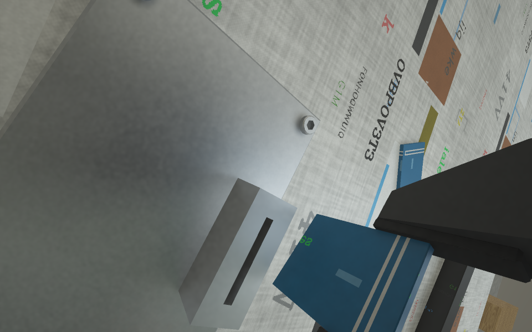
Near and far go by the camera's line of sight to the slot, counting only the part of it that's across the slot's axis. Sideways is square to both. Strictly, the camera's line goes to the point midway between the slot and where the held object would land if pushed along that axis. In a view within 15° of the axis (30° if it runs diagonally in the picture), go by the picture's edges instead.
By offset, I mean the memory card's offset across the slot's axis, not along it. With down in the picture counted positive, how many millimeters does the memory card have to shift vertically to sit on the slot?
11.0 mm
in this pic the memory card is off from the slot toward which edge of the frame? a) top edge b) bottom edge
a
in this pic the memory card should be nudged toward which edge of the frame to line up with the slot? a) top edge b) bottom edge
b
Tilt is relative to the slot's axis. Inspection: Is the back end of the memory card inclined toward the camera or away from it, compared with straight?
The back end is inclined 7° toward the camera.
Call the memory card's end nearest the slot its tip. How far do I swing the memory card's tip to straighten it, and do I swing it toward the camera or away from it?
7°, toward the camera
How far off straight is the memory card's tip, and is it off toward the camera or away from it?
7°, away from the camera
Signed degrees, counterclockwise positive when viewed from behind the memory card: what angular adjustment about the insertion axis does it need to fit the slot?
+15
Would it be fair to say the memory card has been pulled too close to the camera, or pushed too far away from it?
pushed
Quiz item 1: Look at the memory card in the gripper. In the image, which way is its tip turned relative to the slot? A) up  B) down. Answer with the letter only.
B
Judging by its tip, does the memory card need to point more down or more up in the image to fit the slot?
up
